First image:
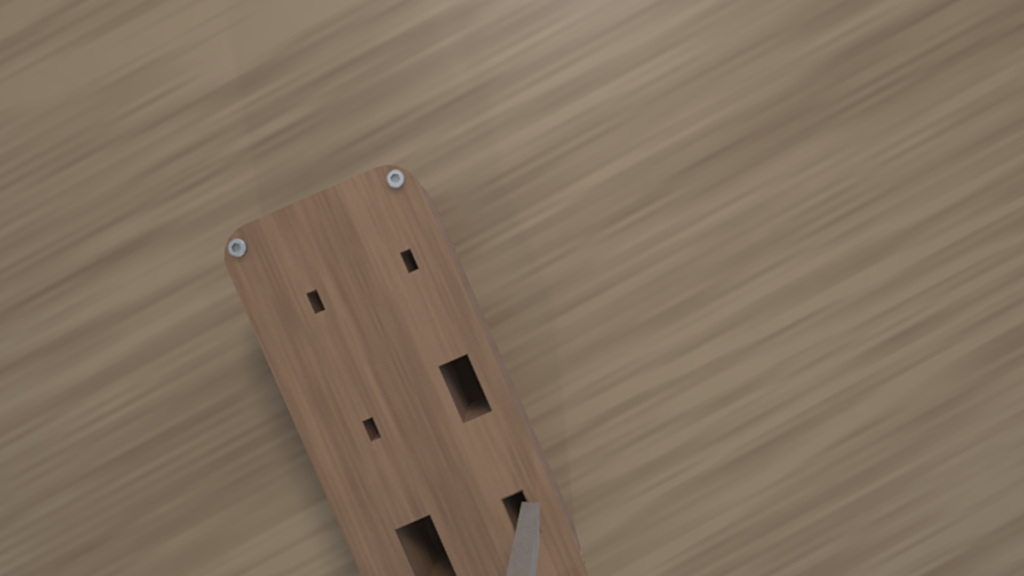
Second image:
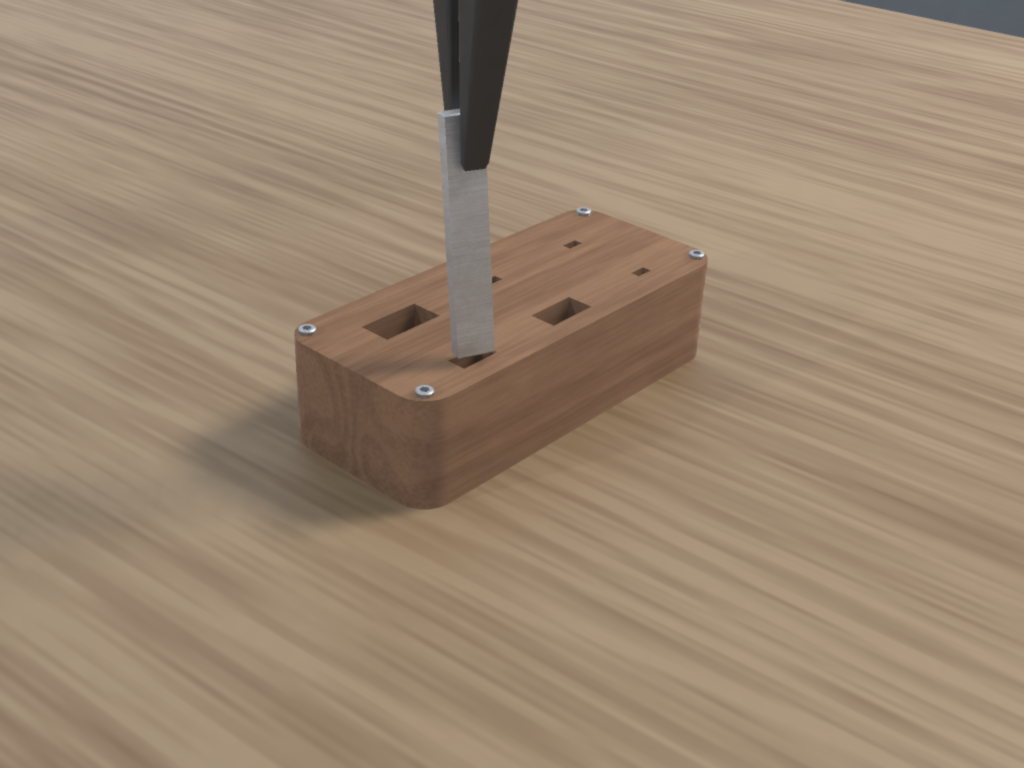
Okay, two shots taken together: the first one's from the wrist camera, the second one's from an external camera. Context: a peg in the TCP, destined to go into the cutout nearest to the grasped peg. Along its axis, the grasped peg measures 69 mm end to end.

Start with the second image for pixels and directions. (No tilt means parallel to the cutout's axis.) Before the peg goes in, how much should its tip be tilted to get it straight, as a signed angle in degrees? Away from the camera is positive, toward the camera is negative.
+5°

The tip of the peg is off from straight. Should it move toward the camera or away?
away

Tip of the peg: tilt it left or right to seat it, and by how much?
Left by 4°

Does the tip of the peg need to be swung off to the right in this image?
No.

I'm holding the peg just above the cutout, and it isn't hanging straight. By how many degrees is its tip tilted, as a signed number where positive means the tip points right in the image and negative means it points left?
4°

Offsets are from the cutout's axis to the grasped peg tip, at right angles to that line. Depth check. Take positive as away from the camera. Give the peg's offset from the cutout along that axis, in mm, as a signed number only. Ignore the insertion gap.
-3

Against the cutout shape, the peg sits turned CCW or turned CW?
CW
